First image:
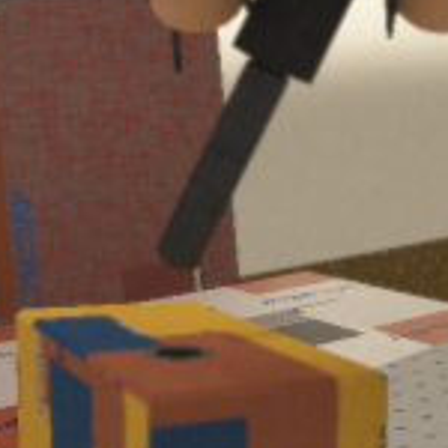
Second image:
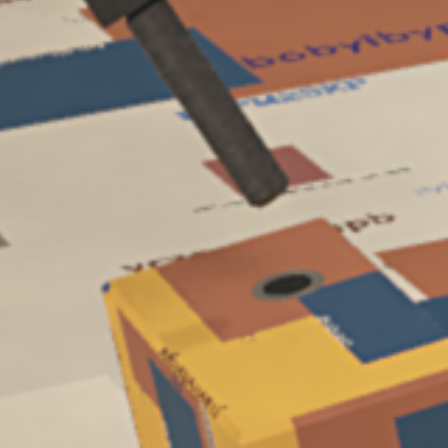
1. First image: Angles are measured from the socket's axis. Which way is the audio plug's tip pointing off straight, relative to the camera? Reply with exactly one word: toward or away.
away
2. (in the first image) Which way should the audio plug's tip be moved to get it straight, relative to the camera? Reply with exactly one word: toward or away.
toward
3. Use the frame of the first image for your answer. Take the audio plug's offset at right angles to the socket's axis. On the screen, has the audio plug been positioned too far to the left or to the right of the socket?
It has been positioned too far to the left.
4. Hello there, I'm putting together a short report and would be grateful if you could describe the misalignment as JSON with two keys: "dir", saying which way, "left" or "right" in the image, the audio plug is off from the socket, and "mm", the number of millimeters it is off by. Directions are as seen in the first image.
{"dir": "left", "mm": 0.7}
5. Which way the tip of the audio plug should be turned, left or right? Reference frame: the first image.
It should be turned to the right.
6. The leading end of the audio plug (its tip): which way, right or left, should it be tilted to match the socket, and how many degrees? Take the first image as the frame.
Right, 24°
